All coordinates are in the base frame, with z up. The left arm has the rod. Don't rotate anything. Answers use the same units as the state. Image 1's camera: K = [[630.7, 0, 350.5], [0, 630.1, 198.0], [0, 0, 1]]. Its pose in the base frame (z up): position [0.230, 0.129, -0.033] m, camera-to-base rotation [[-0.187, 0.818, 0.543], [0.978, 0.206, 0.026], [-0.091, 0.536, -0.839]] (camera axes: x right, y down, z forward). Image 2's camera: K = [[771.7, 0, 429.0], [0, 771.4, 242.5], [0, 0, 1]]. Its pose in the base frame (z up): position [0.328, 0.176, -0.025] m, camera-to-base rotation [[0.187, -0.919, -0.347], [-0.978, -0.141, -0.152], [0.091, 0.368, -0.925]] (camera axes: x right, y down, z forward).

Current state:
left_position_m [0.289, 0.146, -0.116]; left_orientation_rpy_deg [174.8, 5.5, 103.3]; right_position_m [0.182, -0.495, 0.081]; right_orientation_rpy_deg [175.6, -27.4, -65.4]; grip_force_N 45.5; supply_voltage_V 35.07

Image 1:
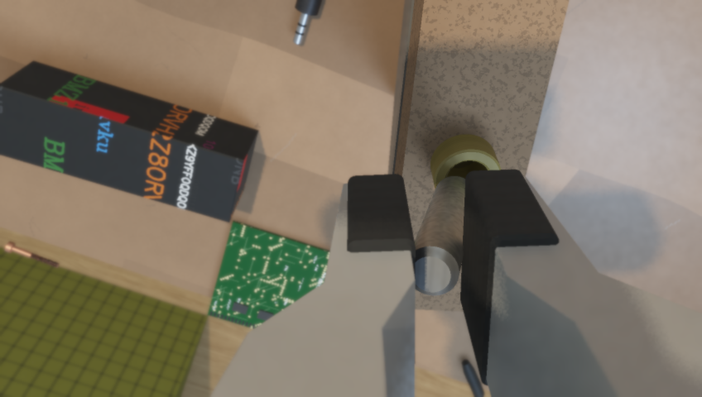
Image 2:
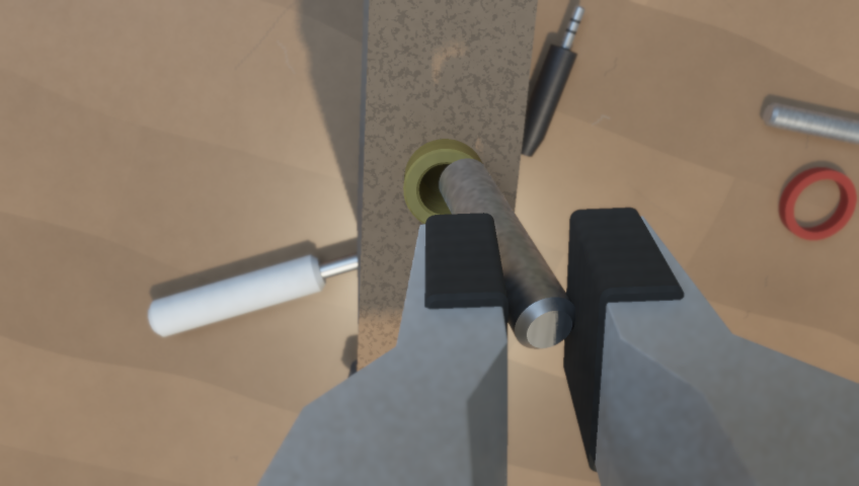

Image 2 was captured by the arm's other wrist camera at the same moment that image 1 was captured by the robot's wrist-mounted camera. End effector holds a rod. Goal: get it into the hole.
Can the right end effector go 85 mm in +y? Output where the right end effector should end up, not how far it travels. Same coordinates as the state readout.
[0.182, -0.410, 0.081]
